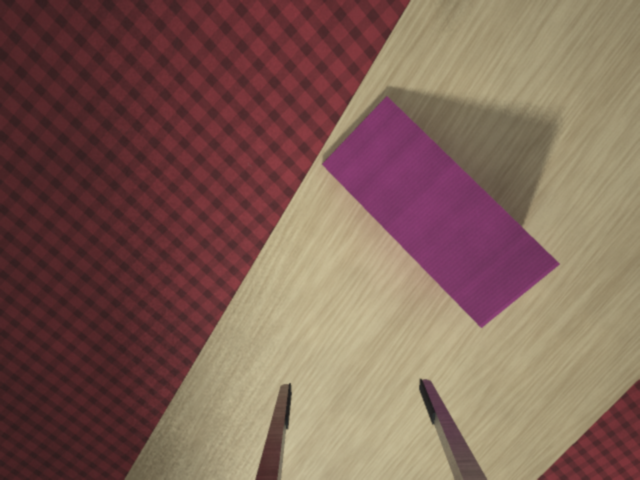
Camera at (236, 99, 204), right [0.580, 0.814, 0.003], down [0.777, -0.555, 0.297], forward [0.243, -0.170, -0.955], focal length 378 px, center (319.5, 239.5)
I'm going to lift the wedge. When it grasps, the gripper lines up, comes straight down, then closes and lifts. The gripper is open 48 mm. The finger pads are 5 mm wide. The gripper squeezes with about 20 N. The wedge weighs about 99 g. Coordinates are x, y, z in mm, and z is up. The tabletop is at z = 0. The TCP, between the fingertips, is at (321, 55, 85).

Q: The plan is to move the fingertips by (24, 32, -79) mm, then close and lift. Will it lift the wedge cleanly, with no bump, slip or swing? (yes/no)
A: no

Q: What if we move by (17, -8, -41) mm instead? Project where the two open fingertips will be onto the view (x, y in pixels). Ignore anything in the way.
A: (304, 363) and (401, 360)

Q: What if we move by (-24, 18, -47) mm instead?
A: (297, 267) and (399, 264)

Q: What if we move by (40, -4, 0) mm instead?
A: (342, 460) and (462, 457)

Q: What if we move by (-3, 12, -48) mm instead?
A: (314, 306) and (412, 303)

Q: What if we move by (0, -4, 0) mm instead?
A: (282, 393) and (409, 389)

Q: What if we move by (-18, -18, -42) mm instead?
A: (244, 322) and (344, 318)

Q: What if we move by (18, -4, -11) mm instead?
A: (310, 403) and (425, 400)

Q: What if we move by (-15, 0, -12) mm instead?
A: (271, 343) and (392, 338)
